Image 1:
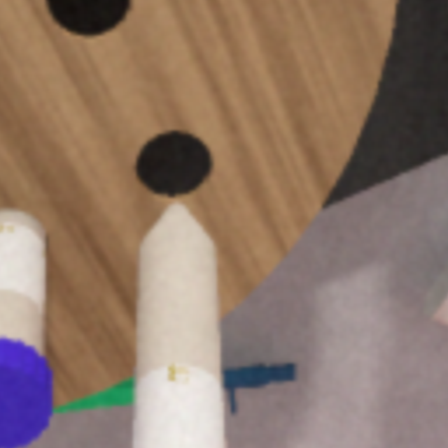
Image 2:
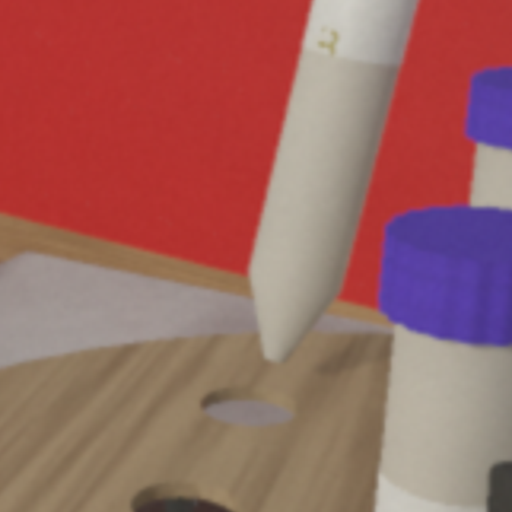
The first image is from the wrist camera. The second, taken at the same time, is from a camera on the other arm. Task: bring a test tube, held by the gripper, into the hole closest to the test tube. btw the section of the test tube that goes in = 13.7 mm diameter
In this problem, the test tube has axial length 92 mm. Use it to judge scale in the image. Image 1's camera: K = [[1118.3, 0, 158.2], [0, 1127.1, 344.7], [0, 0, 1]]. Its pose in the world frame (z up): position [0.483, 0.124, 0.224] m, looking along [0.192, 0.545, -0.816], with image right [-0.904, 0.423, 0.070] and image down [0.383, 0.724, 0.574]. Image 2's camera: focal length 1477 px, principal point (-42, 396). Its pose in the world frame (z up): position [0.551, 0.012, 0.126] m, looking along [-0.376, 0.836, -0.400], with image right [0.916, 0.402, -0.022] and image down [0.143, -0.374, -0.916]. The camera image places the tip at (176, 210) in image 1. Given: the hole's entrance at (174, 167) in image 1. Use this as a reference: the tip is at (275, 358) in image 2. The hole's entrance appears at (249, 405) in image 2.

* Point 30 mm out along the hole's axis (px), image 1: (189, 249)
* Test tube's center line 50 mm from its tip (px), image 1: (178, 416)
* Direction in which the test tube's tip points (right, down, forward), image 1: [0.01, -0.71, 0.70]
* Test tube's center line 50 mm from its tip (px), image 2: (359, 24)
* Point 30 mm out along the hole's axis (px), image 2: (261, 213)
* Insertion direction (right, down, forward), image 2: [0.02, 0.92, 0.40]
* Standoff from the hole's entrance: 6.1 mm
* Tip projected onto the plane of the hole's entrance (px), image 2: (272, 395)
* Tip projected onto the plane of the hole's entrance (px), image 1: (174, 194)
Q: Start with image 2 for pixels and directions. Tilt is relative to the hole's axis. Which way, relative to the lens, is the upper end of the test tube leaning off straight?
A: Away from the lens
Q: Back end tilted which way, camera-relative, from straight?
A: Away from the camera.
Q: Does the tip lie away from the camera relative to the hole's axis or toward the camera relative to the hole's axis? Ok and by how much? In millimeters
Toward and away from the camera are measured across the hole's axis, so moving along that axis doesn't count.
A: Away, 4.6 mm
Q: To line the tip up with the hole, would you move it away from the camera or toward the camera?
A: Toward
